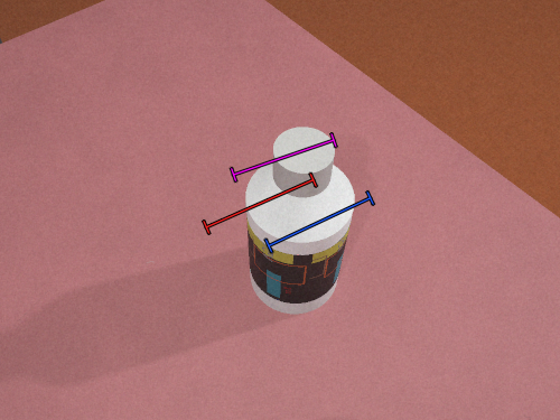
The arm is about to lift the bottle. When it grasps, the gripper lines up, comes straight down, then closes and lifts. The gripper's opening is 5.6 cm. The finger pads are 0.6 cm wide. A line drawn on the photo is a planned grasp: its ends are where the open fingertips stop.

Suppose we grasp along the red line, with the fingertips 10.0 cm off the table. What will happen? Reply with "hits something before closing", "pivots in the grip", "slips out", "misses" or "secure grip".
hits something before closing
